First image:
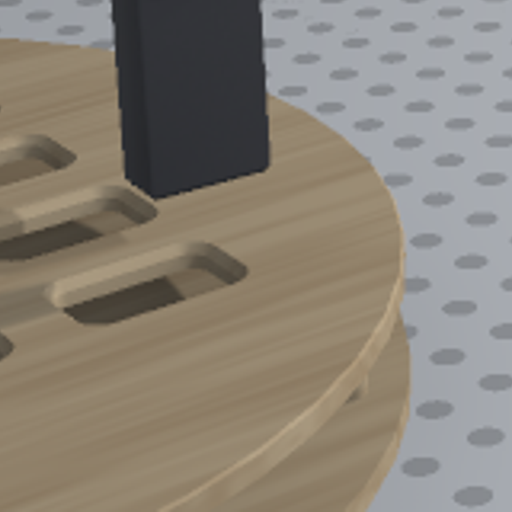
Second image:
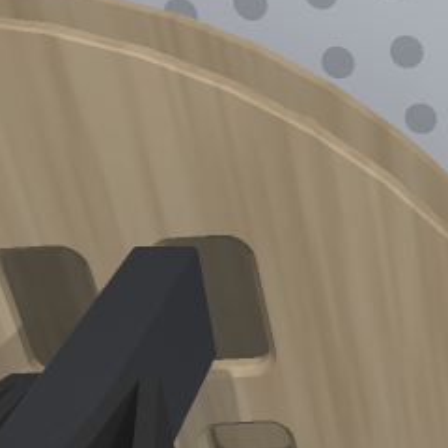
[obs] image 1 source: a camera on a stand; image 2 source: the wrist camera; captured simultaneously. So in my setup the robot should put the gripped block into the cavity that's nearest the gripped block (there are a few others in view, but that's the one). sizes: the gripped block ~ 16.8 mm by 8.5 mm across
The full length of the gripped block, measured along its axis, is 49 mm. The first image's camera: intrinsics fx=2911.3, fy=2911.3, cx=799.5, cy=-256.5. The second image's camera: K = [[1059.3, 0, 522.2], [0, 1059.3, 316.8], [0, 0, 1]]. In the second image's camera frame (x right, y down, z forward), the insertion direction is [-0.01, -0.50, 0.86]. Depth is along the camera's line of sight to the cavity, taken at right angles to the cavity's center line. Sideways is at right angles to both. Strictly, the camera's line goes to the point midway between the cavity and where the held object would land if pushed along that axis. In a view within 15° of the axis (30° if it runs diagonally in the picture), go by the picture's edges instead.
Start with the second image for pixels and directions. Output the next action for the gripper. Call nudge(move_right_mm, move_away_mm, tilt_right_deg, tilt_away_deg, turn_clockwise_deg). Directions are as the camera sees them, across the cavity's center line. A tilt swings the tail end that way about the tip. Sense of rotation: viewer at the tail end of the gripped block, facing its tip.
nudge(4.9, 6.7, 1, 0, -3)
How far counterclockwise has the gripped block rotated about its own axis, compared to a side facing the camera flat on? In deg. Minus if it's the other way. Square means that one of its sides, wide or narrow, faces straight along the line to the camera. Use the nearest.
35
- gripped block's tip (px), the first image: (198,178)
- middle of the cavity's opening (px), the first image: (146,282)
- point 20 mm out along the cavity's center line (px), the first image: (135,136)
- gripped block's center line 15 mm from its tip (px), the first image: (191,68)
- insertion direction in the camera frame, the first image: [0.01, 0.96, 0.26]
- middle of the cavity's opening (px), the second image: (213,309)
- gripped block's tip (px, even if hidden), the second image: (177,300)
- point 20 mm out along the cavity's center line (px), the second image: (175,386)
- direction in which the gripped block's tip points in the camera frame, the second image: [0.01, -0.50, 0.87]
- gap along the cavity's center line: 0.0118 m
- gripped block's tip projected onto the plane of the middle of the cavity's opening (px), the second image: (200,259)
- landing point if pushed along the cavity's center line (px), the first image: (204,263)
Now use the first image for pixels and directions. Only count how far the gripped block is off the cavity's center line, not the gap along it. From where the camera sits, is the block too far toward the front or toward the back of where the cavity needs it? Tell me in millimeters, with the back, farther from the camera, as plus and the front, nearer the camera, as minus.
+3.8 mm
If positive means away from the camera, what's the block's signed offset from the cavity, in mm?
+3.8 mm
